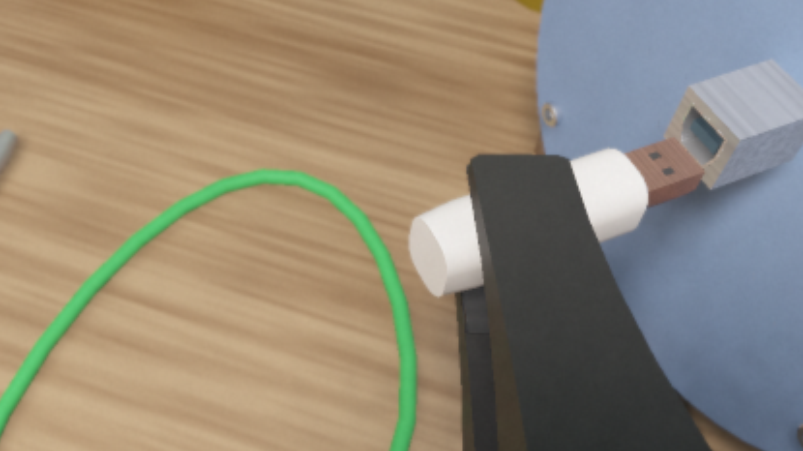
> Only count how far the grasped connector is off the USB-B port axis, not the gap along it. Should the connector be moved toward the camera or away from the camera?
away from the camera

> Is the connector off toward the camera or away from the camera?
toward the camera

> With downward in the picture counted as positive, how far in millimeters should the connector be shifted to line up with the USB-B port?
-4 mm

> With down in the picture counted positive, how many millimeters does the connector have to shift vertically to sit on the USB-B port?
-4 mm
